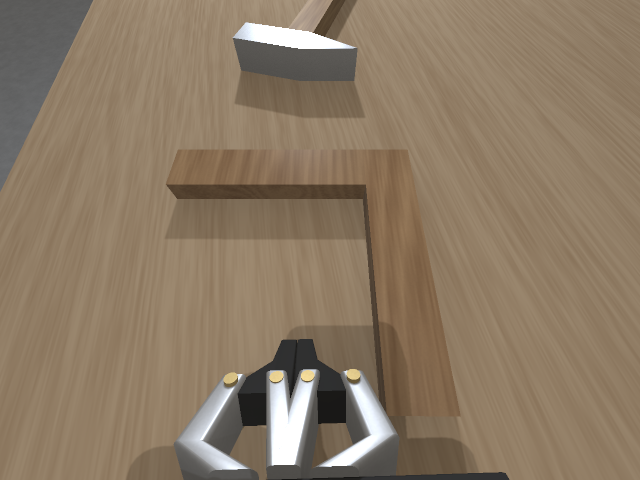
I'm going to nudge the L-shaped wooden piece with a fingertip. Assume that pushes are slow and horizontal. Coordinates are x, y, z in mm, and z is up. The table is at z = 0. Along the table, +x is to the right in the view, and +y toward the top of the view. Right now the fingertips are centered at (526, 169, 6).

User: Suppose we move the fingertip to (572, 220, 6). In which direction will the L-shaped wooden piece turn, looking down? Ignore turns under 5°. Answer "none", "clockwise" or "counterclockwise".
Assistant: counterclockwise

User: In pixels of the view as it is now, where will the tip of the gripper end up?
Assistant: (391, 243)
